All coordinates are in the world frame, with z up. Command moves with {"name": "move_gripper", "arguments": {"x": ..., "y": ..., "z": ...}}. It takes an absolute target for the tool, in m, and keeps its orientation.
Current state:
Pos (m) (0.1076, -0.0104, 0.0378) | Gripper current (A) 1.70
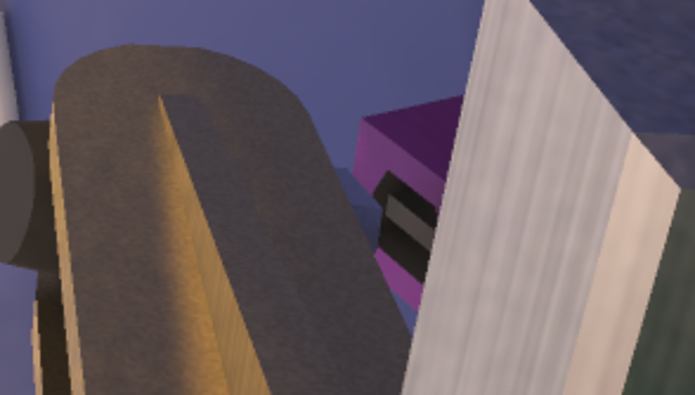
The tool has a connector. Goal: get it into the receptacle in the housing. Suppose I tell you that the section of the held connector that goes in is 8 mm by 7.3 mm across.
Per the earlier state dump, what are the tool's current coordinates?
(0.1076, -0.0104, 0.0378)
